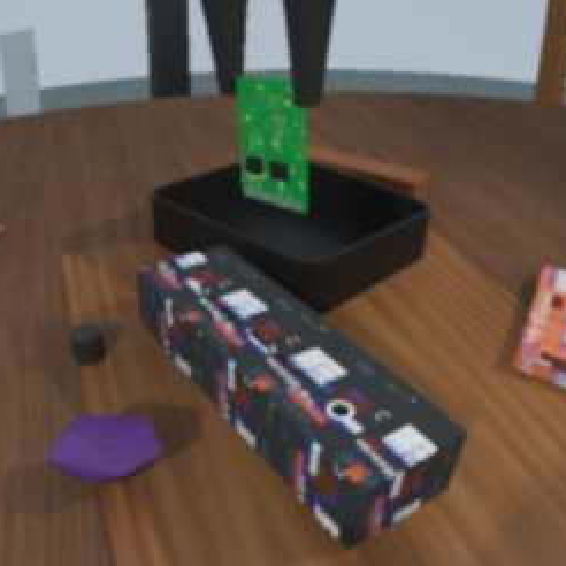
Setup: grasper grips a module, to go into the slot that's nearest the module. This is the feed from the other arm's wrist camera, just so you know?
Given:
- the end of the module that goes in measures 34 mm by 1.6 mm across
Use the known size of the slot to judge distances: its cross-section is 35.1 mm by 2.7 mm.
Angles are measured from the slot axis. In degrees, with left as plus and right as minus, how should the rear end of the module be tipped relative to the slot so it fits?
-4°

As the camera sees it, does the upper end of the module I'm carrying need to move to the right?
Yes

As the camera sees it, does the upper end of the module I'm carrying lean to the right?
No

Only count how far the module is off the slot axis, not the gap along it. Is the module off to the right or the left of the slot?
It's off to the left.

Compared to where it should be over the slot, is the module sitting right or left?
left

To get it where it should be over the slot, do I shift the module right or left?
right

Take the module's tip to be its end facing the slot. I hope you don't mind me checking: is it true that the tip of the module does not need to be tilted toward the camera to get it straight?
Yes

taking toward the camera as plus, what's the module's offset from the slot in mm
-3.6 mm
